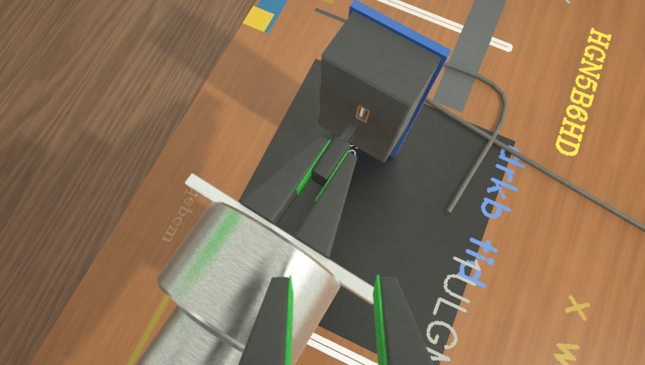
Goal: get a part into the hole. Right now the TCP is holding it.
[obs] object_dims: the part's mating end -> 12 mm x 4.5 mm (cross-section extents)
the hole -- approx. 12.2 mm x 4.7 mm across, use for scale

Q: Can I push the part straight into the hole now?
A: Yes. It's lined up and straight, so push it straight in.
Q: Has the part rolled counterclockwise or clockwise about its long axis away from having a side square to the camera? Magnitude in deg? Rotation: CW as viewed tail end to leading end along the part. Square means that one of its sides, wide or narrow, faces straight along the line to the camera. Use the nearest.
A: Counterclockwise, 8 degrees
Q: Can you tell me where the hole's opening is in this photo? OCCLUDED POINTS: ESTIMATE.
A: [362, 114]
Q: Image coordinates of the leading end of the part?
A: [354, 126]
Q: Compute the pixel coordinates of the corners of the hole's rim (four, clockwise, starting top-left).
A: [359, 106], [368, 110], [364, 121], [357, 117]
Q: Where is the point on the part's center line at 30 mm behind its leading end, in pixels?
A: [322, 175]
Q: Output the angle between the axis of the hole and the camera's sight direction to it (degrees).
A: 64 degrees
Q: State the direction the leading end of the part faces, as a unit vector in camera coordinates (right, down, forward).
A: [0.53, -0.80, 0.28]
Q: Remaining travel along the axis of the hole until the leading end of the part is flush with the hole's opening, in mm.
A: 7.7 mm
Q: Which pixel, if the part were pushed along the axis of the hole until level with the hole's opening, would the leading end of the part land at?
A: [362, 114]
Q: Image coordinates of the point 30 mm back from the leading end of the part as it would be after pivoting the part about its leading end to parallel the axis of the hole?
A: [322, 174]
